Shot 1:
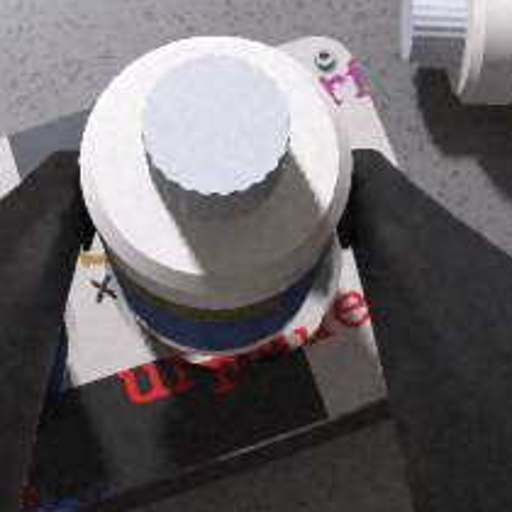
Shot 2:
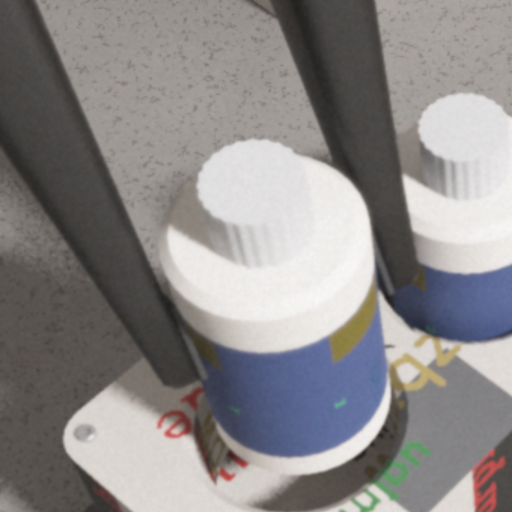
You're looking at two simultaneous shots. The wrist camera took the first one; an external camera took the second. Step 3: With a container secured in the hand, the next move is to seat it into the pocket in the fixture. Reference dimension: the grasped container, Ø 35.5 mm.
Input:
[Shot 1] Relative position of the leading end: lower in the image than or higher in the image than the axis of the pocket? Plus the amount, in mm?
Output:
Lower, 1.6 mm
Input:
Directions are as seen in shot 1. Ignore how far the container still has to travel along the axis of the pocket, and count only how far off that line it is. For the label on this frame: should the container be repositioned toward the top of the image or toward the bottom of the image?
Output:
Top
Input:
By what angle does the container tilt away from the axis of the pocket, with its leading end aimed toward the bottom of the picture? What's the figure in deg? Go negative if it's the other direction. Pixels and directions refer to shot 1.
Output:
+1
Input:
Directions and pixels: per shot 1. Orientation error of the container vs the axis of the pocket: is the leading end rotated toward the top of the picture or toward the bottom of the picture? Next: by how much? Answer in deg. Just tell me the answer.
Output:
Down, 1 deg
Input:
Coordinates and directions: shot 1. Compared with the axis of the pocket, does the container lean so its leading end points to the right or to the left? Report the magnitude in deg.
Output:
0 deg
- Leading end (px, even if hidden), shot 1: [215, 260]
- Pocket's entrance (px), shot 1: [229, 253]
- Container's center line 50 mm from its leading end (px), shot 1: [215, 176]
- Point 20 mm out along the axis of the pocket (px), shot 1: [231, 228]
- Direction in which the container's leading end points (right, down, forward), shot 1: [0.02, 0.35, 0.94]
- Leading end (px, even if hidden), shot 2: [302, 400]
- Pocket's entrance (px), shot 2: [295, 416]
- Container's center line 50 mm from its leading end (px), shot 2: [269, 256]
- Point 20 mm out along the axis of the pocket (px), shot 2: [282, 363]
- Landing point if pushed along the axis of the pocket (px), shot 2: [303, 405]
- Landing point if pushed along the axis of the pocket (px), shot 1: [215, 262]
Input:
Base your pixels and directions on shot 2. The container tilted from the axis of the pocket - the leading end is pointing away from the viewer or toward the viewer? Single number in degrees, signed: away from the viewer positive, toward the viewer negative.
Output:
+1
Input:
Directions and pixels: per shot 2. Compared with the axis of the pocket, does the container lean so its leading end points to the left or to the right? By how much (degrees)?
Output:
0 deg
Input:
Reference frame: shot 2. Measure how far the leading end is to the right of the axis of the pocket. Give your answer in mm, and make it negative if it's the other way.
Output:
+2.1
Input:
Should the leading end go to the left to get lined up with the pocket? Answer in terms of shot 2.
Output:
Yes
